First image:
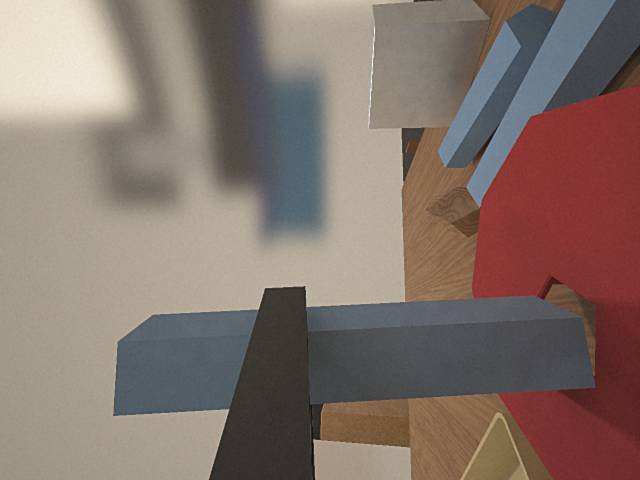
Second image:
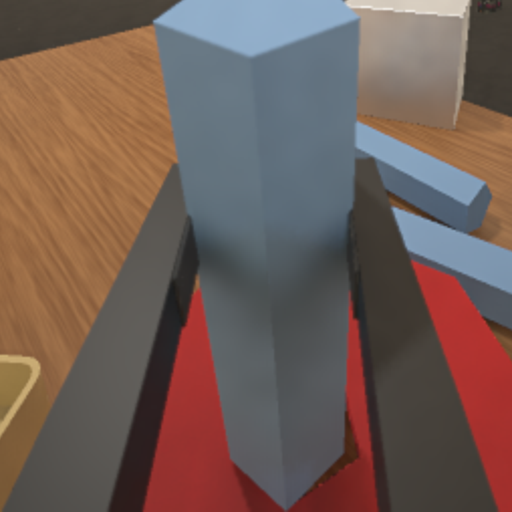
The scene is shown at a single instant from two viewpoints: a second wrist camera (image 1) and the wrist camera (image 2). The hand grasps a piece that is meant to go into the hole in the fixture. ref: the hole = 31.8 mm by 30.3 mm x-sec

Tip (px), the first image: (552, 343)
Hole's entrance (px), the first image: (559, 327)
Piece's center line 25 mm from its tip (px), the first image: (475, 347)
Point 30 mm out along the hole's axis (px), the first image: (462, 323)
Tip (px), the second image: (287, 433)
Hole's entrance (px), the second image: (303, 427)
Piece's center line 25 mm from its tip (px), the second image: (284, 383)
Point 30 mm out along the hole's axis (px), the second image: (300, 350)
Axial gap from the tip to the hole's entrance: 2 mm
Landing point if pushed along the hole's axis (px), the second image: (287, 439)
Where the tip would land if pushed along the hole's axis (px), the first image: (560, 344)
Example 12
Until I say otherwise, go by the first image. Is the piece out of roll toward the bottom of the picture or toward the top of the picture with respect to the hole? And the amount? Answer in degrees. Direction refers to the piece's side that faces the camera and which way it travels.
Up, 9 degrees
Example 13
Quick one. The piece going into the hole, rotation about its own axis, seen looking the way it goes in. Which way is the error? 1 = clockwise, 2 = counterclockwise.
2
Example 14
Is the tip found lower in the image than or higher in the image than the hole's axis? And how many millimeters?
Lower, 5 mm
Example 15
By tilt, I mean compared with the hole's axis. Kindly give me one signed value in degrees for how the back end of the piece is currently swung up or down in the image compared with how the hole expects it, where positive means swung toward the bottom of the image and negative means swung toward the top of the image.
+5°
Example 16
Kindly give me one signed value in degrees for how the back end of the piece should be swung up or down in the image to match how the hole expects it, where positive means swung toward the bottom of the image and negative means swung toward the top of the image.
-5°
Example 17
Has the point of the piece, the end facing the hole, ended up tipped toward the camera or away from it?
Away from it
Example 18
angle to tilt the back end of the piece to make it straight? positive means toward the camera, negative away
-6°
